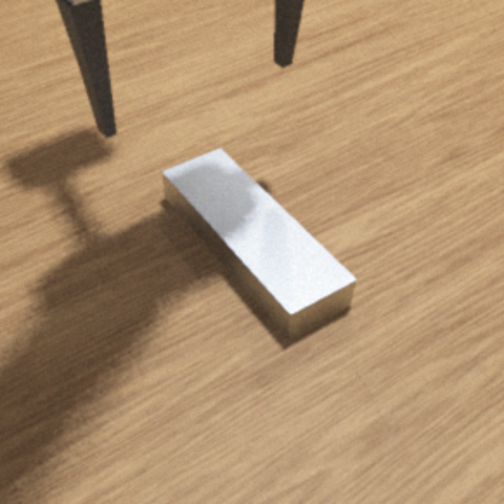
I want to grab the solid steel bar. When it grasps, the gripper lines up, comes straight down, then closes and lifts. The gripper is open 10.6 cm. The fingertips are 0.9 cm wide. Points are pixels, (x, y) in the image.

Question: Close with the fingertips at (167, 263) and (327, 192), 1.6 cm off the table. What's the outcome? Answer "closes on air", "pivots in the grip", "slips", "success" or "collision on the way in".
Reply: success
